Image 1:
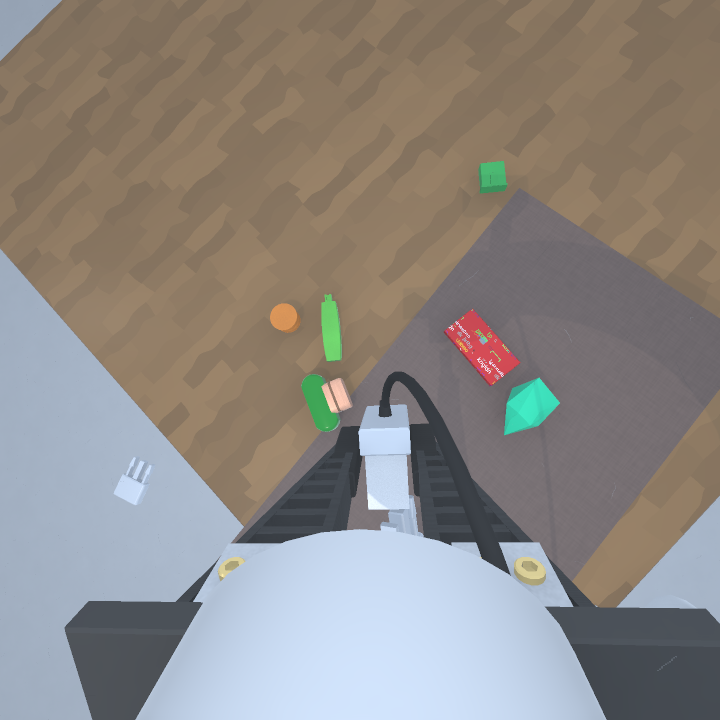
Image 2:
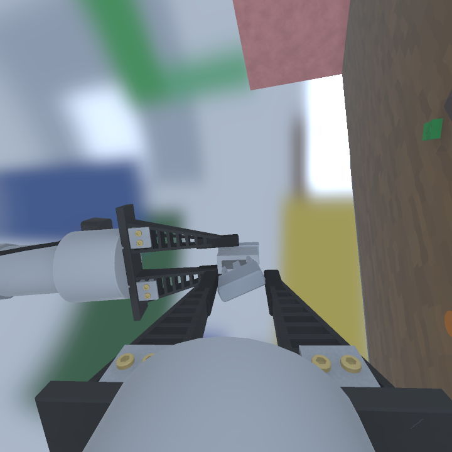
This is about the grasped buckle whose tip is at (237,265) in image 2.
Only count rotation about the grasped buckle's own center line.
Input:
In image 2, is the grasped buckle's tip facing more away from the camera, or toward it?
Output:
Away
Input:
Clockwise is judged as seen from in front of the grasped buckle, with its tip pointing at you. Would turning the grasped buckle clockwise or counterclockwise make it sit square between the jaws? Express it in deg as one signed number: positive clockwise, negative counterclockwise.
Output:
-21
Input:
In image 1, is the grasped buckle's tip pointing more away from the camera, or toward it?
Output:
Toward
